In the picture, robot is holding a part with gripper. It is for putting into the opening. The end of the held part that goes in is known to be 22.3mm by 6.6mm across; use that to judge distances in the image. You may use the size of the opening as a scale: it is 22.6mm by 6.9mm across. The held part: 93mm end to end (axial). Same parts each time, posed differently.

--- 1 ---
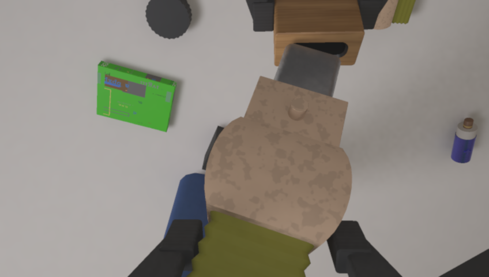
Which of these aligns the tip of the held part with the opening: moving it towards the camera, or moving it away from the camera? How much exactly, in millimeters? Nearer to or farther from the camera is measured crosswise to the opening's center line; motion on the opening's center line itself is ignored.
Away, 3.2 mm

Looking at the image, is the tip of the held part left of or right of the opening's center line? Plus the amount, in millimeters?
Left, 1.9 mm

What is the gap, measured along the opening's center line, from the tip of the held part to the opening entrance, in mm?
5.2 mm

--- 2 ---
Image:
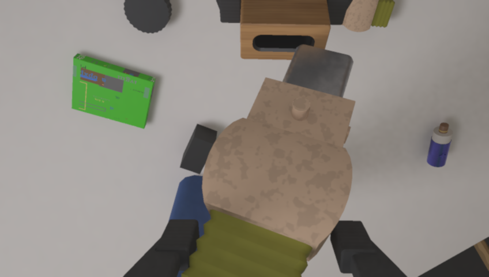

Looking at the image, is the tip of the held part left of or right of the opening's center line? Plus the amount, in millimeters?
Right, 15.4 mm

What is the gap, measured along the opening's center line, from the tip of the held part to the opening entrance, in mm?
6.5 mm

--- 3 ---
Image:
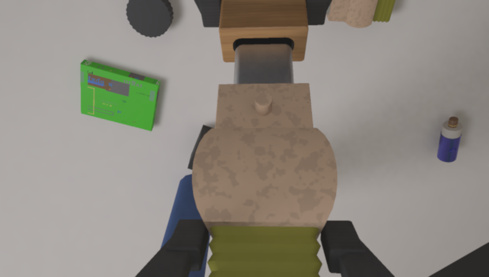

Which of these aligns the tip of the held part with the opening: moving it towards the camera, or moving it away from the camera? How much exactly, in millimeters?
0.0 mm

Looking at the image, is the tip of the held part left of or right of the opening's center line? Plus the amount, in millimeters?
0.0 mm

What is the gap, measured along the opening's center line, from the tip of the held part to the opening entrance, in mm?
2.3 mm

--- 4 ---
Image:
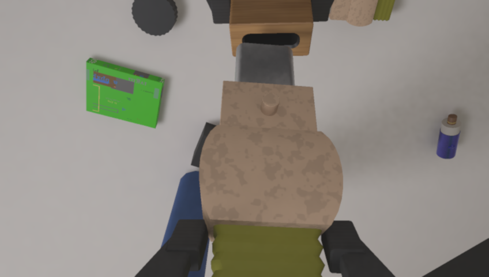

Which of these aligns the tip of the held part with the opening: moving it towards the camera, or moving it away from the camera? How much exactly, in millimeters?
Away, 5.0 mm

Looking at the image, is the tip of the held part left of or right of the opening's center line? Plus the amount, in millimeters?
Left, 2.7 mm

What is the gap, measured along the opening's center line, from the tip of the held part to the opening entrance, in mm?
10.3 mm

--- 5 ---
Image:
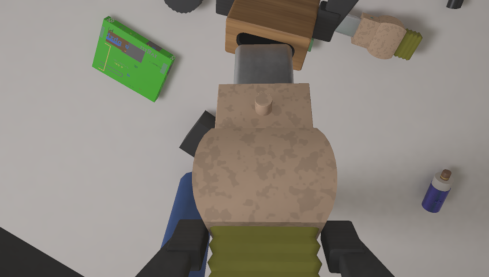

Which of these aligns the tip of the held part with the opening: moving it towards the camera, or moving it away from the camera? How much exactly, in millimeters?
Away, 1.9 mm

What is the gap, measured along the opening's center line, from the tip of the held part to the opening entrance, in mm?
4.4 mm

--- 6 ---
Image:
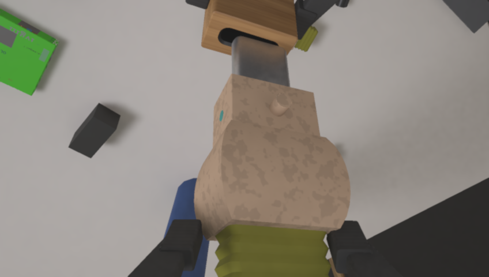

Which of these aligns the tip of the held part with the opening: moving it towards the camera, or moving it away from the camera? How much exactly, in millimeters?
Towards, 1.6 mm

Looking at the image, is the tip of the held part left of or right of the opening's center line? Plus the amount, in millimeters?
Right, 4.1 mm

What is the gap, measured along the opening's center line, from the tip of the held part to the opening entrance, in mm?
0.7 mm

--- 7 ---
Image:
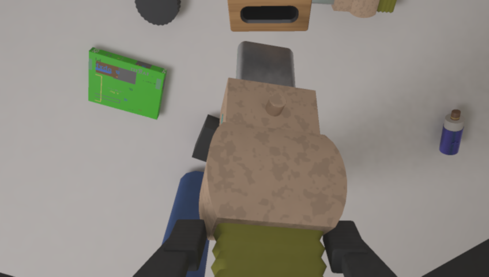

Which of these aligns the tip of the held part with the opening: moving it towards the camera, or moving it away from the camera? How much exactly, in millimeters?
Towards, 2.0 mm

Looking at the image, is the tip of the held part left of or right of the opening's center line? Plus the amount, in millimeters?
Left, 1.4 mm

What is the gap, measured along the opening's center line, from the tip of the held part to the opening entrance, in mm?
18.7 mm

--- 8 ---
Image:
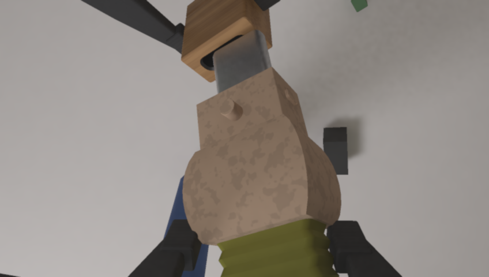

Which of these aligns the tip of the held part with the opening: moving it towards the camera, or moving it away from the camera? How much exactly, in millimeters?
Away, 5.6 mm

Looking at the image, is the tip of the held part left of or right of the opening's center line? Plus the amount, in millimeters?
Right, 4.8 mm

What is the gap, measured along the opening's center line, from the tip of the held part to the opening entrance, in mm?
1.5 mm
